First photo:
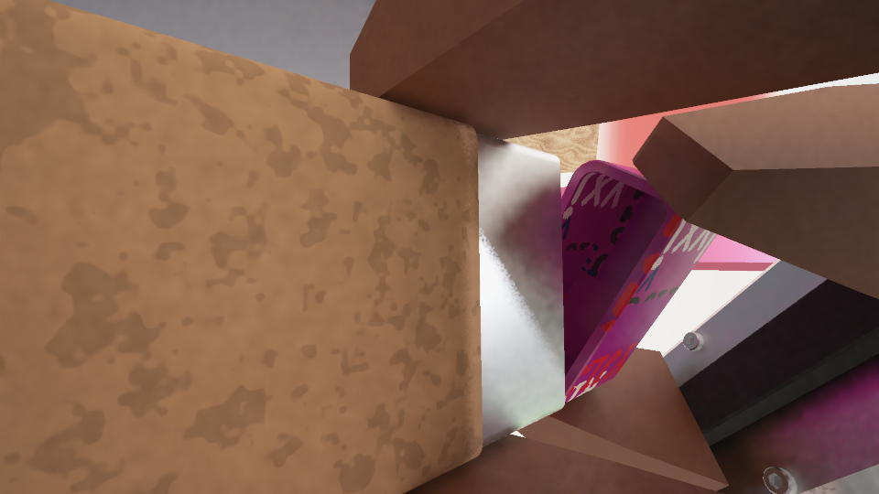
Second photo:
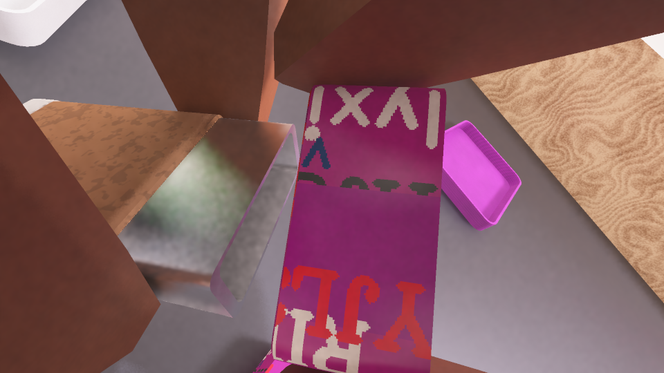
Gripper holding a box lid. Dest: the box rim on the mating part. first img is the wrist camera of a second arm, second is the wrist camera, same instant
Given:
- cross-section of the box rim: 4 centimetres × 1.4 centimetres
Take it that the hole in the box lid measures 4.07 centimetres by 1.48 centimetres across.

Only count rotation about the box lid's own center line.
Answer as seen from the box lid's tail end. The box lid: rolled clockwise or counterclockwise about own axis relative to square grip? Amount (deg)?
10° clockwise
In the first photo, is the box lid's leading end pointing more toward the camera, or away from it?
Toward
